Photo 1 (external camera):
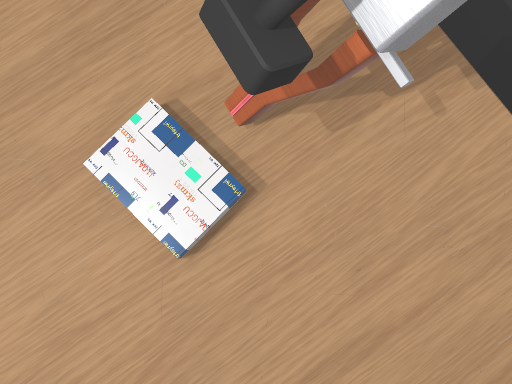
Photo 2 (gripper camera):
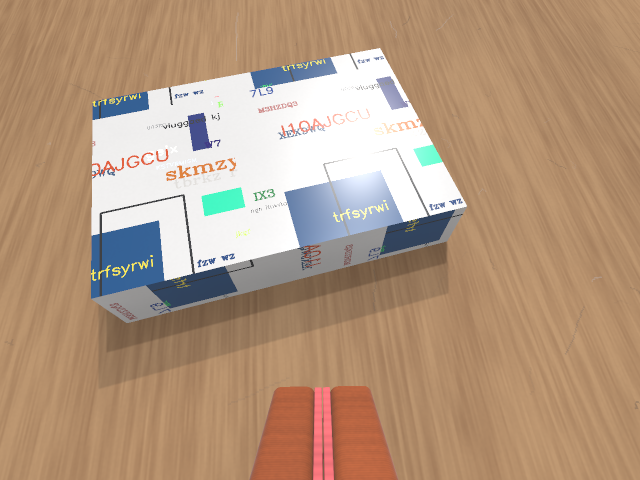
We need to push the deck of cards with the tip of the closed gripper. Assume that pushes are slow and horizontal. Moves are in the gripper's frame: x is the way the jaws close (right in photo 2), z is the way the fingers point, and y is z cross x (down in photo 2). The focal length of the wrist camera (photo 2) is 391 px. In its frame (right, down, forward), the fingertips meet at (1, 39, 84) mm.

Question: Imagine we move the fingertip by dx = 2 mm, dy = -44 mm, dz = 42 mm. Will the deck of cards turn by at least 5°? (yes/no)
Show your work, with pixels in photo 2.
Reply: The push goes from (322, 419) to (325, 188).
In photo 2, it goes mostly up.
The center of mass is at (267, 170).
The push's line passes right of the center of mass.
Pushing up, right of the center of mass, turns it counterclockwise.
Answer: yes
